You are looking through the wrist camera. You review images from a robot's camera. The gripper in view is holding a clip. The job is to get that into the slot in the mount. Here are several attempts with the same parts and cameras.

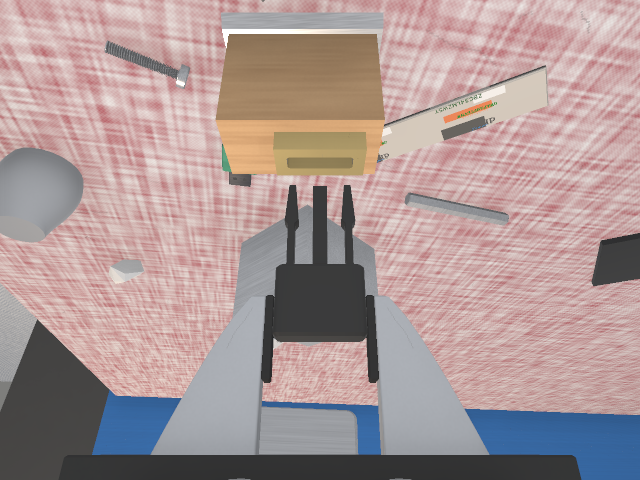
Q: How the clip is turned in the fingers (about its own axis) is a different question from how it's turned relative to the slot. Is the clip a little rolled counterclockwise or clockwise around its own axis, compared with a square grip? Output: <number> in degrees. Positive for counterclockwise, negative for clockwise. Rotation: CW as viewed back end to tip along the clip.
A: 0
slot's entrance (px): [320, 163]
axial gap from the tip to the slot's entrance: 11.5 mm

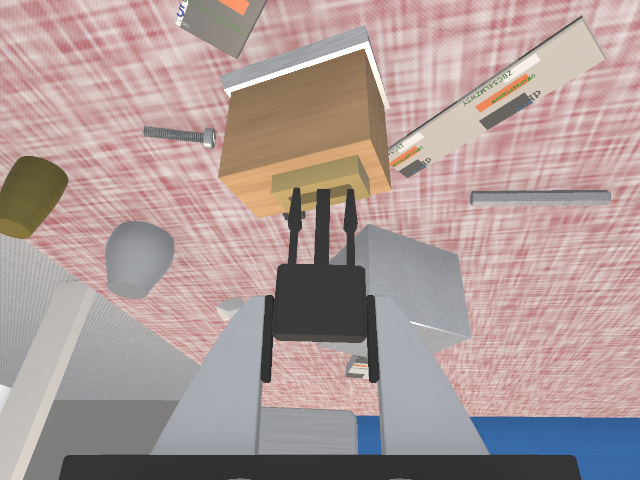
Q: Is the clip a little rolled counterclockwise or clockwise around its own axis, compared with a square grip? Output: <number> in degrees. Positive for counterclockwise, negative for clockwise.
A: 0
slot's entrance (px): [320, 195]
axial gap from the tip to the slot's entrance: 0.4 mm

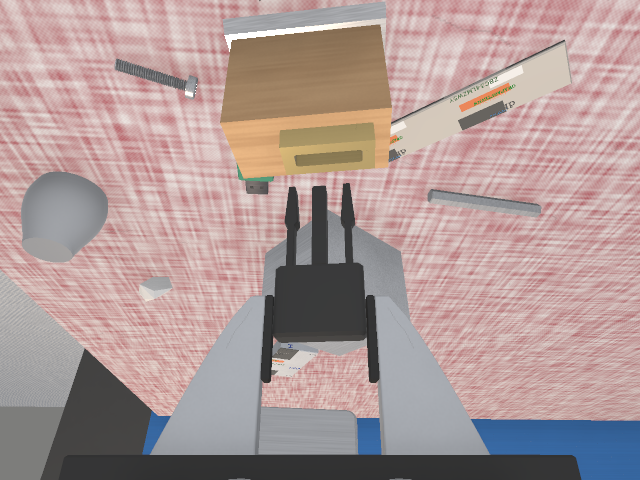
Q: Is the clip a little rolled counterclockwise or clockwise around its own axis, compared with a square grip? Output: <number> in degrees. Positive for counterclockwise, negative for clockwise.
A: 7
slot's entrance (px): [328, 158]
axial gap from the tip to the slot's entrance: 10.1 mm

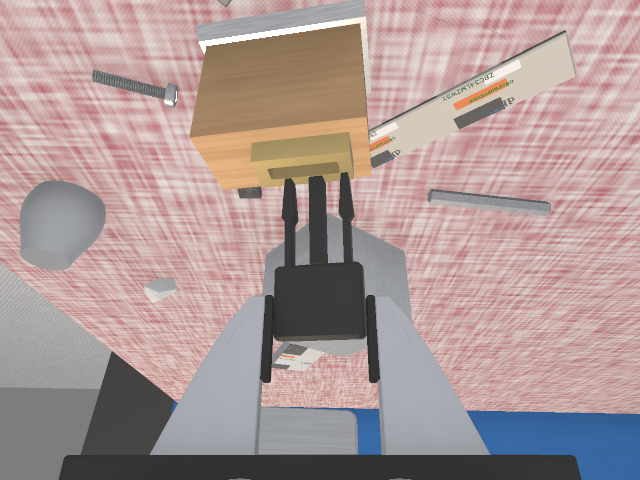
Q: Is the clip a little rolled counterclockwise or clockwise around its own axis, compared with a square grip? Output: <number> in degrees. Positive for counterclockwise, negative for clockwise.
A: 12
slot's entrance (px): [303, 170]
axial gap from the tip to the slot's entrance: 2.8 mm

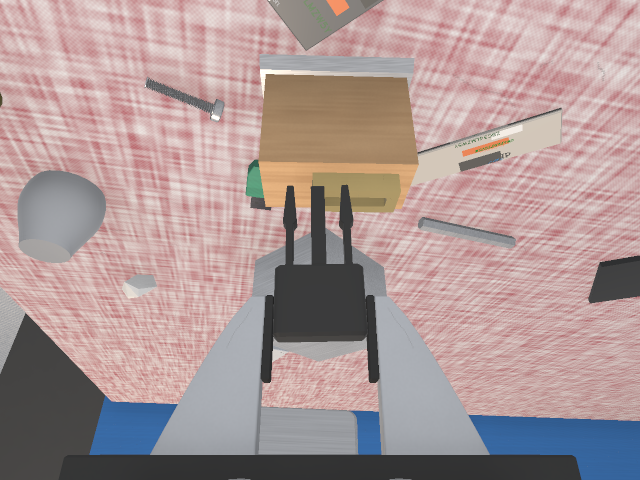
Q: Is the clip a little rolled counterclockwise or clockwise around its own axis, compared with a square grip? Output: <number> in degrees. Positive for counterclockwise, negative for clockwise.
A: 0
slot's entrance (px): [354, 201]
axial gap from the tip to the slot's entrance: 3.3 mm
